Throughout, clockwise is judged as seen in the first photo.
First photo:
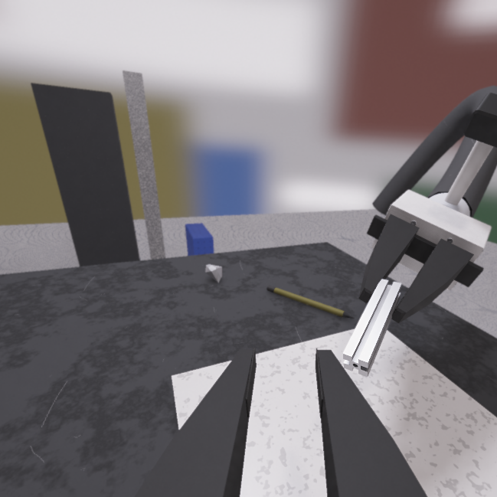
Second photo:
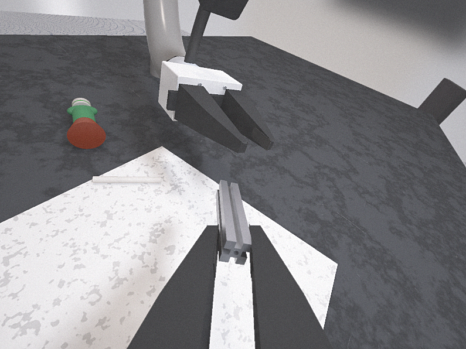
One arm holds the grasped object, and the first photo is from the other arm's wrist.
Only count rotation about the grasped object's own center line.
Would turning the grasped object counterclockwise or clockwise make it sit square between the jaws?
Clockwise
